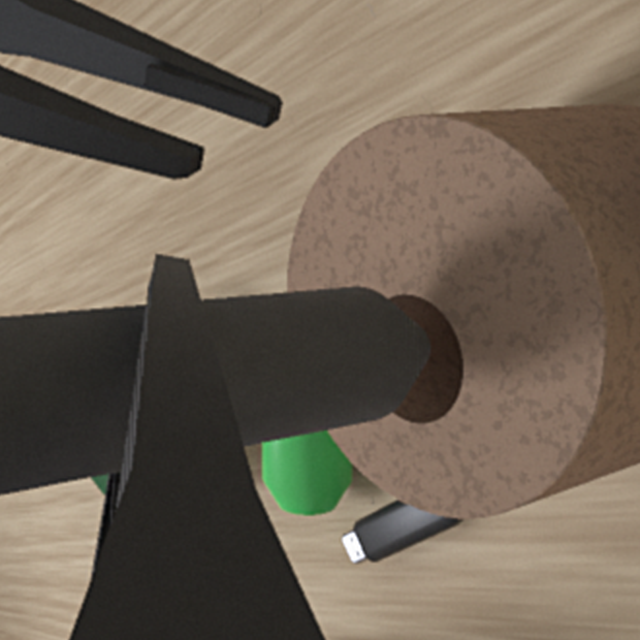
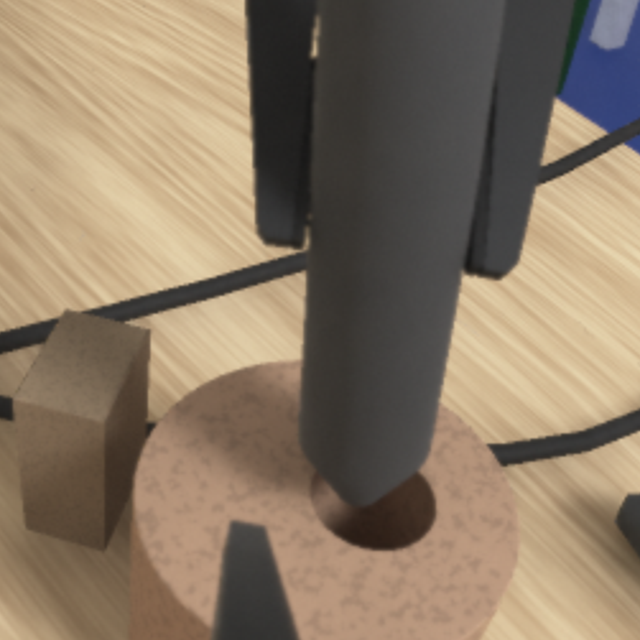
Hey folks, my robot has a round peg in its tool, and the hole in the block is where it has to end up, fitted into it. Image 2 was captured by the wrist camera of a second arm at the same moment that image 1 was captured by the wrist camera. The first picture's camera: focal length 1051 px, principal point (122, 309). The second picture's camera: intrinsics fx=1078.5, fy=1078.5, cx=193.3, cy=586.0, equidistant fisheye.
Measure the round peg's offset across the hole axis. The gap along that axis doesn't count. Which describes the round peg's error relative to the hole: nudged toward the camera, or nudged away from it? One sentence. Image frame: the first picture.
It's nudged toward the camera.

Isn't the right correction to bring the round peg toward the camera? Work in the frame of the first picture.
No

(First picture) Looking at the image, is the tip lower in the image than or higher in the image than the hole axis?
Higher

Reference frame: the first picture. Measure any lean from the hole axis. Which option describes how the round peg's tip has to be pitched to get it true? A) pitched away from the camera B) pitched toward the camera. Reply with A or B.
B

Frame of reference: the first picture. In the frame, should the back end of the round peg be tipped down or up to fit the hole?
down
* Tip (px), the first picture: (411, 346)
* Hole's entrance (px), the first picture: (410, 359)
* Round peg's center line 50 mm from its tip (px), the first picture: (186, 378)
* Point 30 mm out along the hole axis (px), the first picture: (278, 389)
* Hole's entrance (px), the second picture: (373, 498)
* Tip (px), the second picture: (357, 489)
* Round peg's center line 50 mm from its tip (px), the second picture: (386, 255)
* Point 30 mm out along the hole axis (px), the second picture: (410, 377)
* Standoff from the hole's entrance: 1.5 mm
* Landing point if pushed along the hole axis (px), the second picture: (356, 494)
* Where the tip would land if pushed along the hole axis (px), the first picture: (417, 345)
